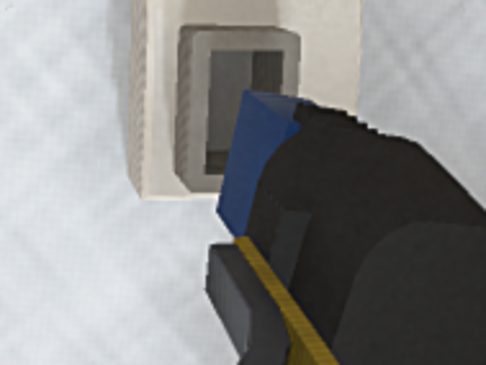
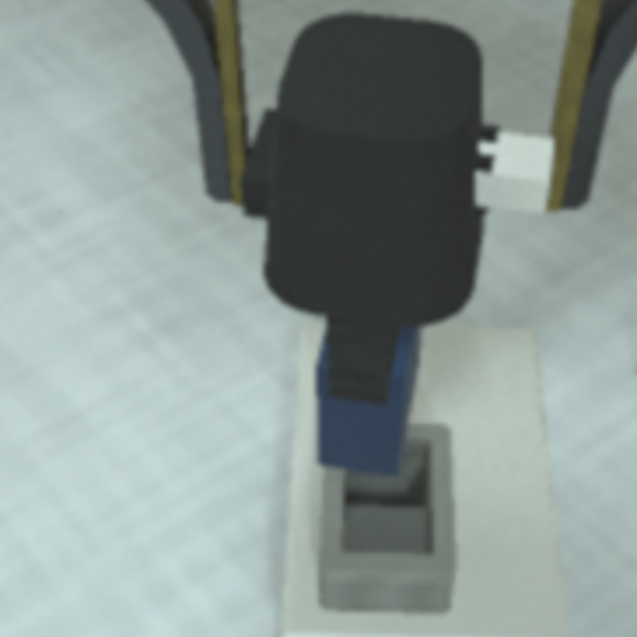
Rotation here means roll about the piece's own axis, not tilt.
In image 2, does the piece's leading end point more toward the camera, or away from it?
away

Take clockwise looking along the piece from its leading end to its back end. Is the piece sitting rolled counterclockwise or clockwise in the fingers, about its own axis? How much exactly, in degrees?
counterclockwise, 9°
